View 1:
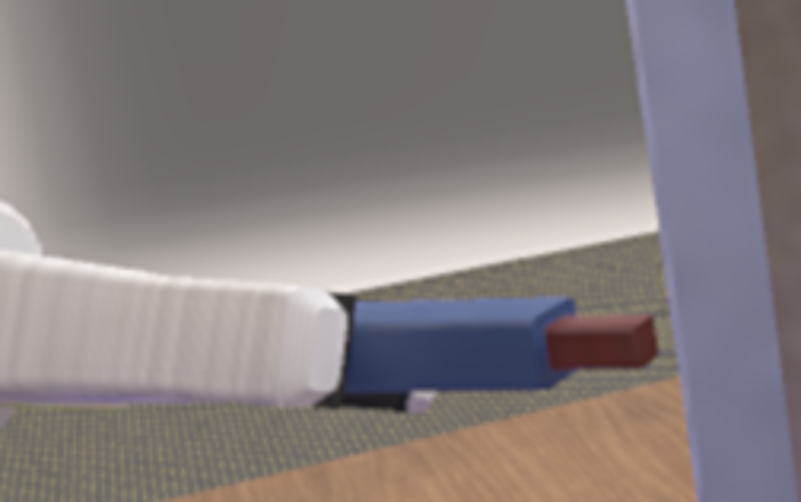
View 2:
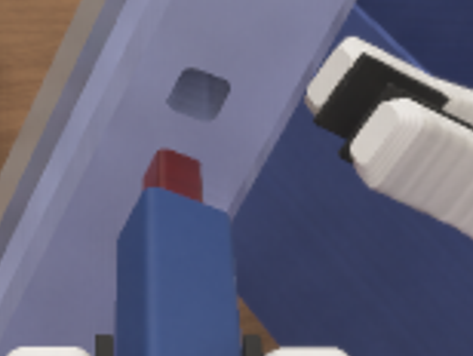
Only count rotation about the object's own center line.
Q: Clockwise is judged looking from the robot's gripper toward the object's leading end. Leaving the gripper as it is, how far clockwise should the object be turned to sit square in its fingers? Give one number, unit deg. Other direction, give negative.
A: -22.3
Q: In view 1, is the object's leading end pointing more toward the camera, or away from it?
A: toward
